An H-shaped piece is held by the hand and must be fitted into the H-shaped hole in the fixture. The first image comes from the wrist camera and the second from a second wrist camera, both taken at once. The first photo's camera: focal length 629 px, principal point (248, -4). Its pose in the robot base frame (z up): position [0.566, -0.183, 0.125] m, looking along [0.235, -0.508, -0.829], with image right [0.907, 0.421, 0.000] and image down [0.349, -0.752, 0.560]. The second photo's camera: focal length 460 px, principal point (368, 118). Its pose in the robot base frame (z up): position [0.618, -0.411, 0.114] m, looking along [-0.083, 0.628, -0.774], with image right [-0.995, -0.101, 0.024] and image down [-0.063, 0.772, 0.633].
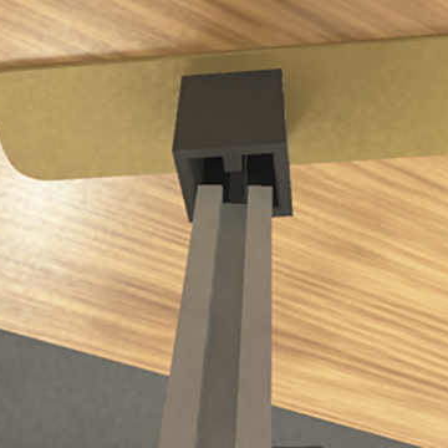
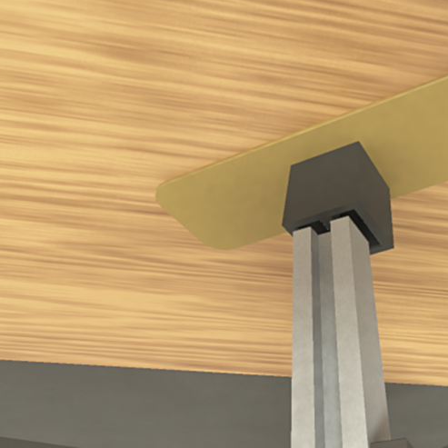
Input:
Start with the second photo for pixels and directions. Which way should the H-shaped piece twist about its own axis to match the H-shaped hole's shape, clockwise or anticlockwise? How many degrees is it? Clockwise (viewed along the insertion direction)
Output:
5° anticlockwise
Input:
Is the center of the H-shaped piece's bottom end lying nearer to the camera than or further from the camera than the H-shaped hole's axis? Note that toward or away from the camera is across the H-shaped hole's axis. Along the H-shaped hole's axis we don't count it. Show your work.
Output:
The second photo: leading end at (332, 237), H-shaped hole at (339, 237)
The first photo: leading end at (235, 213), H-shaped hole at (235, 184)
Let g be the gap along the axis, d the offset away from the second photo's camera, and s the offset to the right in the second photo
s ≈ -2.3 mm
In the second photo it looks 0.0 mm out along the axis: 0.81 g + 0.59 d + 0.01 s = 0.0
In the first photo it looks 6.4 mm out along the axis: 0.77 g - 0.59 d - 0.23 s = 6.4
Solving: g = 3.7 mm, d = -5.1 mm
So: Nearer
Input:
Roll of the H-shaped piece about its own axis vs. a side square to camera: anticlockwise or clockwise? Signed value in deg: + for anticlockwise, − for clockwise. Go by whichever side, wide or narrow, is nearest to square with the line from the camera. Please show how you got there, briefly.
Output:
Across its leading end, its midline runs from (305, 244) to (358, 229)
Square to the camera, that would run from (303, 239) to (360, 234)
So it's rolled about 21° anticlockwise
So: 21
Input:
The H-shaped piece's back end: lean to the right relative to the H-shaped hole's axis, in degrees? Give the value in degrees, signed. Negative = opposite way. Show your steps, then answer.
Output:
Leading end at (332, 237)
50 mm back along its center line: (343, 441)
If it were straight, that would be at (323, 435)
The difference has a component of 20.8 px to the right
At about 4.65 px/mm, that's 20.8 / 4.65 = 4.5 mm
Its back end leans asin(4.5 / 50) = 5° that way, so its leading end points to the left
So: 5
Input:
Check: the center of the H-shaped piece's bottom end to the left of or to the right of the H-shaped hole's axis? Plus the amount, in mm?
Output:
2.3 mm left
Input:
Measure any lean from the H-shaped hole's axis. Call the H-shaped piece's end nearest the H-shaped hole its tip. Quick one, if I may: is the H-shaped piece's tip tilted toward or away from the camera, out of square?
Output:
Toward
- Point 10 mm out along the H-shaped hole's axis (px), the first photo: (234, 221)
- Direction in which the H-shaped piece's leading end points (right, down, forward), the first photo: [0.04, -0.43, 0.90]
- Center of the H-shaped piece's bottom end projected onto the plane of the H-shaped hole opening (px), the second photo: (332, 226)
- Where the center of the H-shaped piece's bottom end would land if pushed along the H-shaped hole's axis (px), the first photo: (236, 200)
